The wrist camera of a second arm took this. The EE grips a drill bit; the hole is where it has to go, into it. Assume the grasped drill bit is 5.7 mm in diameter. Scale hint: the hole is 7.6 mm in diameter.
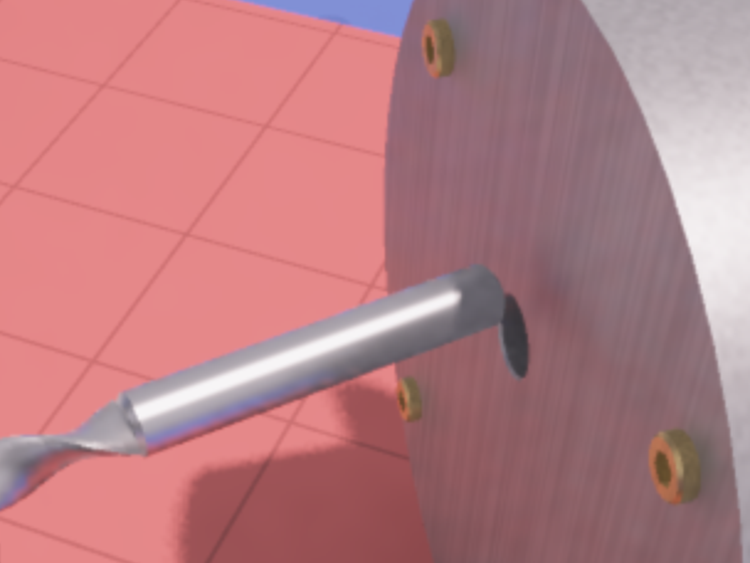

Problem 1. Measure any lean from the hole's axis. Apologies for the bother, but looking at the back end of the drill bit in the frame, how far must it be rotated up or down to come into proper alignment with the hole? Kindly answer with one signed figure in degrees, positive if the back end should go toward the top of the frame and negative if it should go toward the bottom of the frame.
+10°
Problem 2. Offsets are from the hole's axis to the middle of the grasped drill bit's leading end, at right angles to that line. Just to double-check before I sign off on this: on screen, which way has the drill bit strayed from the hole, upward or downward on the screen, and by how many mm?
Upward, 4.2 mm
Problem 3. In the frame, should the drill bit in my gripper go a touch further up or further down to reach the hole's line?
down
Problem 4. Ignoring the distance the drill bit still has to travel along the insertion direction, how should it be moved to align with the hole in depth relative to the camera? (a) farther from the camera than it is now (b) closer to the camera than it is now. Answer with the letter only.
a
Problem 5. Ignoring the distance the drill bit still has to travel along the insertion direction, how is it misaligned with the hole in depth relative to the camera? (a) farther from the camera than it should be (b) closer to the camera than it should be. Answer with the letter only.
b
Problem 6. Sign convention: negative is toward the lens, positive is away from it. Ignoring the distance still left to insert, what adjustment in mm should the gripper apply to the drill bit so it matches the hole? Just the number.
4.9
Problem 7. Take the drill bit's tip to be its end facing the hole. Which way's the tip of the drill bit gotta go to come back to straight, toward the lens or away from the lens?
Toward
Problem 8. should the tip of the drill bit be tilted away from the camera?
no
